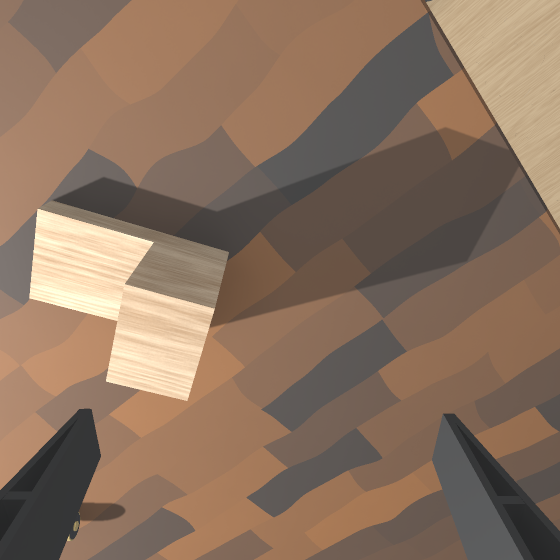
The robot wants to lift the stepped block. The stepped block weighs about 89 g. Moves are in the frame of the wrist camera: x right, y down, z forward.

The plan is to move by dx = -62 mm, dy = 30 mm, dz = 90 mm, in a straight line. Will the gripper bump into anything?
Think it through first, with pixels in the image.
Path of the gripper's tip: (268, 435) to (132, 430)
Height above the table: 139 mm to 70 mm
Nothing is in the way.
Answer: No.

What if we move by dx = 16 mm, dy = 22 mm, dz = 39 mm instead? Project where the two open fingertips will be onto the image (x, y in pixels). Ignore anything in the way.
(197, 460) and (443, 463)

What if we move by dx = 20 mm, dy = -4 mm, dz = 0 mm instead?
(181, 413) and (521, 418)
